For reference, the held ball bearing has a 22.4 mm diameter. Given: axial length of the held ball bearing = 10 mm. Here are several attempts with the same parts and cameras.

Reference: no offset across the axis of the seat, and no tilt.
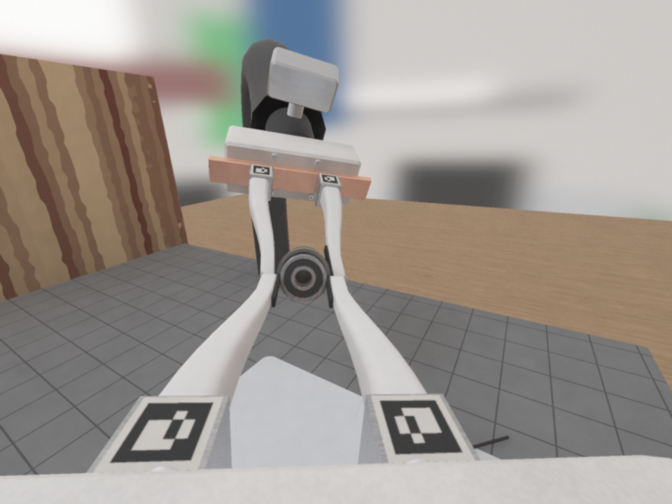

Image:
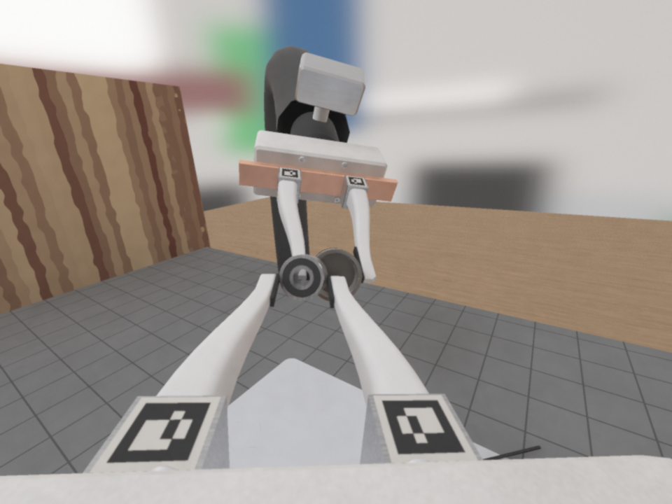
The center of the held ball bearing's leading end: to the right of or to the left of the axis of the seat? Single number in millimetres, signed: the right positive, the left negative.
-15
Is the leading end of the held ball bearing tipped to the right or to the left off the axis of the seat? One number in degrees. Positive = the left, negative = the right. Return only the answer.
-10
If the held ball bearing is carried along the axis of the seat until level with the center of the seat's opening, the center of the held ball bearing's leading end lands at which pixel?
[306, 275]
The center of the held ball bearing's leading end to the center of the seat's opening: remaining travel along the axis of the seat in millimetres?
Can't tell exactly from nearly end-on: roughly 0 to 11 mm. A look from the side would help.

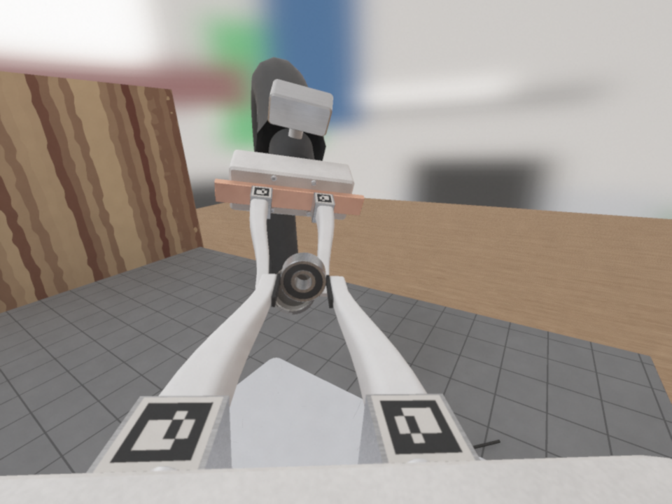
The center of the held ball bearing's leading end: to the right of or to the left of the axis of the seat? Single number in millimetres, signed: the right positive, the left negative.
+8
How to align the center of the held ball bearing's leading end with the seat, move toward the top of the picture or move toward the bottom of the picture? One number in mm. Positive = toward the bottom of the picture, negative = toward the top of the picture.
+14
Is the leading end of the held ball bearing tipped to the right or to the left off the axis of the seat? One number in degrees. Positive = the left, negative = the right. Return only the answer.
+1
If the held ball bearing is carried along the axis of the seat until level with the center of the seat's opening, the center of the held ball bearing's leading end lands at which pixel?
[306, 267]
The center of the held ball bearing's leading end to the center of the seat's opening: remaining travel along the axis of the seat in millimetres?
Can't tell exactly from nearly end-on: roughly 15 to 34 mm. A look from the side would help.
